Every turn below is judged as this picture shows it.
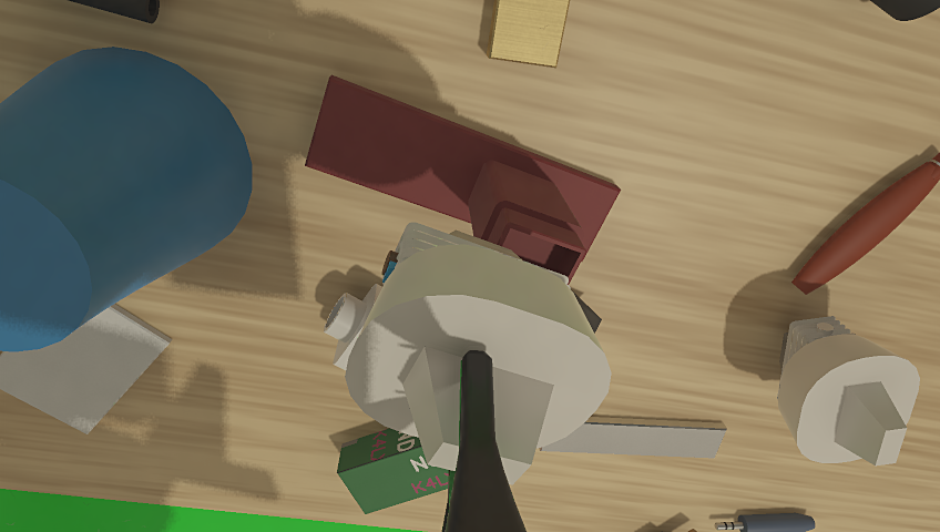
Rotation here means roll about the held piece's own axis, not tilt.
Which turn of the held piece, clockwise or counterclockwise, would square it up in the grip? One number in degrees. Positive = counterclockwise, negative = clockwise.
16
